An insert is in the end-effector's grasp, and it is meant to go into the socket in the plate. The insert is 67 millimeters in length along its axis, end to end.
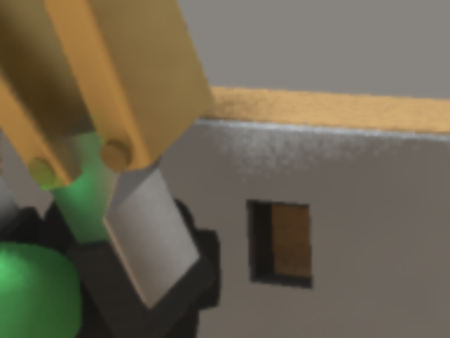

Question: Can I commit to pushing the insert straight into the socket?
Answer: Yes. It's lined up and straight, so push it straight in.
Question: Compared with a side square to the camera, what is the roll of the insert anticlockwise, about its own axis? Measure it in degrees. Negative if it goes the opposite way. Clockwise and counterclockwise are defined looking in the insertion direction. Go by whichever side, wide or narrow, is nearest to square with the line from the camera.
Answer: -14
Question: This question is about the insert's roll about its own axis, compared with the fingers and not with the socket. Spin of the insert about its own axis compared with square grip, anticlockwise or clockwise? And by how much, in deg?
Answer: 11° clockwise
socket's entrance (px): x=279, y=243
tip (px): x=205, y=261
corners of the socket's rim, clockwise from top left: x=249, y=203, x=306, y=208, x=309, y=284, x=252, y=278
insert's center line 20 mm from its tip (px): x=116, y=282
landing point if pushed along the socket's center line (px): x=279, y=243
